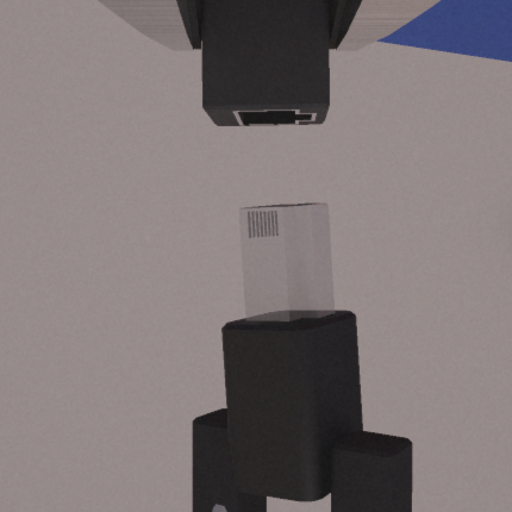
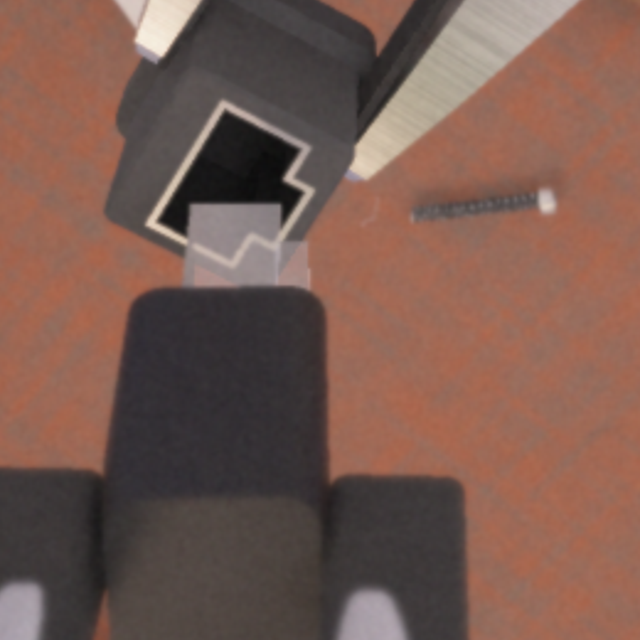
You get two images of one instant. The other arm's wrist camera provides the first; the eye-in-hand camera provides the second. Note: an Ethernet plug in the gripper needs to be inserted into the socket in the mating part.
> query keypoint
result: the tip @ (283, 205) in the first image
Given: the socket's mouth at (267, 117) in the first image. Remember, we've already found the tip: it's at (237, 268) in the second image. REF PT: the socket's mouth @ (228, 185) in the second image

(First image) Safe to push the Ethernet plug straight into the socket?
No. Tilt the Ethernet plug's back end 3° to the left, pivoting on its tip. Twist it 30° clockwise, as seen from its back end. Move the Ethernet plug 2 mm to the left. Then push it straight in.
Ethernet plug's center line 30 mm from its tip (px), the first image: (297, 427)
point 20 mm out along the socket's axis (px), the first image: (269, 266)
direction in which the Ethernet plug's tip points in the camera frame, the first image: [-0.06, -1.00, -0.02]
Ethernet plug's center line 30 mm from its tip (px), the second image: (219, 523)
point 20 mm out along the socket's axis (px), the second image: (204, 314)
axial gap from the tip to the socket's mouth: 12 mm
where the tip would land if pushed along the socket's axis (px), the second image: (248, 195)
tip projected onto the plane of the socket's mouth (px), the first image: (282, 117)
